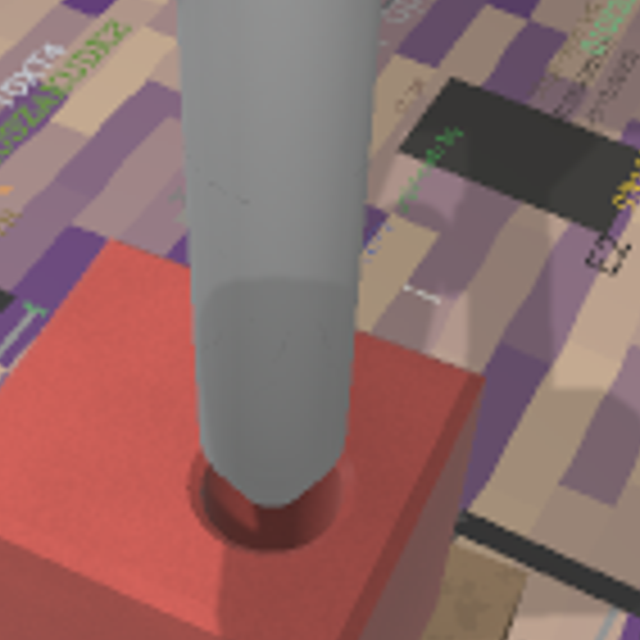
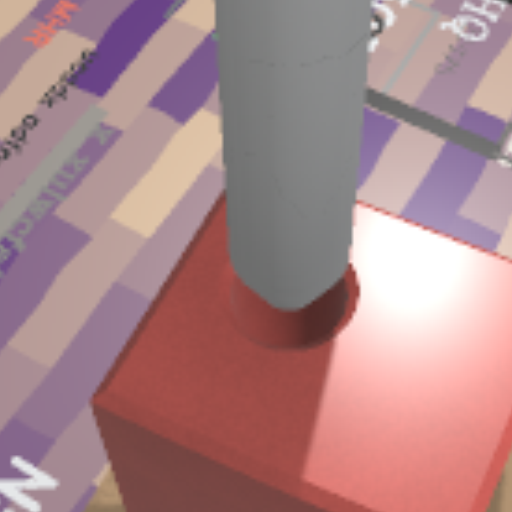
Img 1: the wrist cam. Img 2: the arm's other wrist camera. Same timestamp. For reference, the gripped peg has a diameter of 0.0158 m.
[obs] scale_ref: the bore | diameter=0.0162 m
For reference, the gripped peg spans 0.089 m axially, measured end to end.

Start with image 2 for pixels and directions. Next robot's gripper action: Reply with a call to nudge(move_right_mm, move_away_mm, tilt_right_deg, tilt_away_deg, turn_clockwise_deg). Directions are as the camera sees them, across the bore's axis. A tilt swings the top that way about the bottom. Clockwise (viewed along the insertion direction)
nudge(0.0, 0.1, 0, 0, 0)
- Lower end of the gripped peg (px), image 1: (272, 477)
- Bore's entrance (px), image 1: (271, 483)
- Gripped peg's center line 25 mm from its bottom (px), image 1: (274, 341)
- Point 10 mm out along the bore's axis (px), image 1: (272, 433)
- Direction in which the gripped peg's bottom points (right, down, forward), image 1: [0.00, 0.65, 0.76]
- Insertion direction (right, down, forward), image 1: [0.00, 0.65, 0.76]
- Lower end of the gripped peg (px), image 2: (289, 286)
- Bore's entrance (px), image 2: (289, 289)
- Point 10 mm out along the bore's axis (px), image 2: (289, 250)
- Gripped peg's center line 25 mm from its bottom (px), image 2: (291, 176)
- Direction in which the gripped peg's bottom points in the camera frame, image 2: [0.00, 0.65, 0.76]
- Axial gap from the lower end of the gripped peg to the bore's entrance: 1.0 mm
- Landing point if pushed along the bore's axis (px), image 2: (289, 290)
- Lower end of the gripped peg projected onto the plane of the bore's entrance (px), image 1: (271, 482)
